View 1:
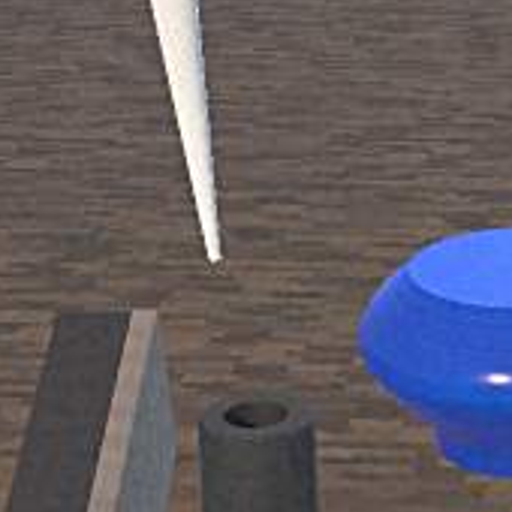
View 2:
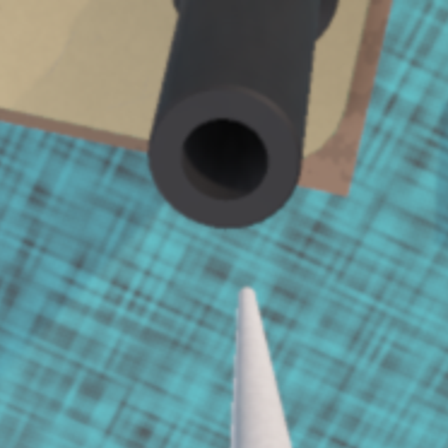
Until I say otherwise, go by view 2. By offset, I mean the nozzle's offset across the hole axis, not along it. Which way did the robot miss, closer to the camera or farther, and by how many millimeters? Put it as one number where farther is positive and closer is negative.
+3.5 mm
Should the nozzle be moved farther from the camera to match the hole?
No
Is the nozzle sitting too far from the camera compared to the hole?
Yes
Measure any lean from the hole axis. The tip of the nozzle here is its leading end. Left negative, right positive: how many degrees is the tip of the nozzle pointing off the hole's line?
-6°
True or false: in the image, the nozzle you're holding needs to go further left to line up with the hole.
True
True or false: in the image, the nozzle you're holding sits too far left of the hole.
False
